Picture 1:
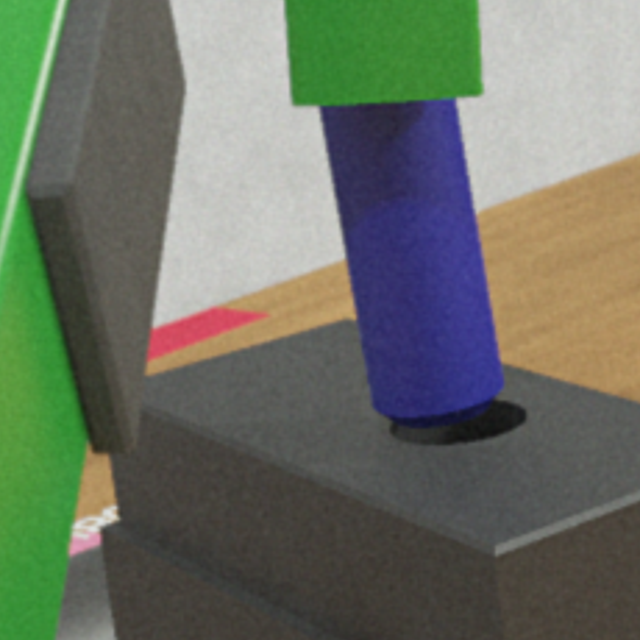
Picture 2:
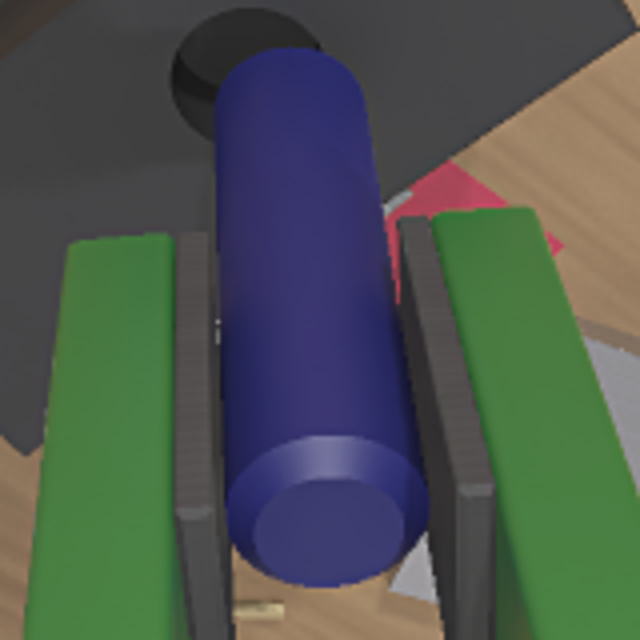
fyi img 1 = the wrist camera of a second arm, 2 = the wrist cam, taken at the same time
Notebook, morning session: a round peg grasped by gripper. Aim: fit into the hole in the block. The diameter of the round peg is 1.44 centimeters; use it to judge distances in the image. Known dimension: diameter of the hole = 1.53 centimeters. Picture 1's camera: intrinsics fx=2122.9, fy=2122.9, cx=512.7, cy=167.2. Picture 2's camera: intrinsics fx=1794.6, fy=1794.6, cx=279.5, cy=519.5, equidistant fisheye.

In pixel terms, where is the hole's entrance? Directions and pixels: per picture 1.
(458, 421)
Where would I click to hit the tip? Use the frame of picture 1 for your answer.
(441, 411)
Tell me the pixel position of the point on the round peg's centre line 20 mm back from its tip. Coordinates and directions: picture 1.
(410, 232)
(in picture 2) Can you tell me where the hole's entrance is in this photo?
(249, 79)
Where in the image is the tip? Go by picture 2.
(289, 103)
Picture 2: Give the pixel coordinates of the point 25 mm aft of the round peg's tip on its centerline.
(302, 248)
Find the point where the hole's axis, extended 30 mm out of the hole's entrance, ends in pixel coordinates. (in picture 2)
(259, 234)
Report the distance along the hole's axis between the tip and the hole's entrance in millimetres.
2.5 mm
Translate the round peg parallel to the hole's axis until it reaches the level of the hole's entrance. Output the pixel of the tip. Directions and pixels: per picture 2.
(287, 92)
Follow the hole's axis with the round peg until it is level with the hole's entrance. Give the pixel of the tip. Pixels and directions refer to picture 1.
(443, 433)
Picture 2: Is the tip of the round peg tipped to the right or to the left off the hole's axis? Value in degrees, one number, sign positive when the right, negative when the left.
0
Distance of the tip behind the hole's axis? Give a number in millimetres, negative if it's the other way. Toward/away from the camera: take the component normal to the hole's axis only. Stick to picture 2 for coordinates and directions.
1.7
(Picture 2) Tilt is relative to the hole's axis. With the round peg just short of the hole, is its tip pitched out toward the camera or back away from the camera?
Out toward the camera
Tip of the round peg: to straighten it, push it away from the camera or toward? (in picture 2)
Away
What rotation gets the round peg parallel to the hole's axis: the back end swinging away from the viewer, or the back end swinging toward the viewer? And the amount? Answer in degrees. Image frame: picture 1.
0°
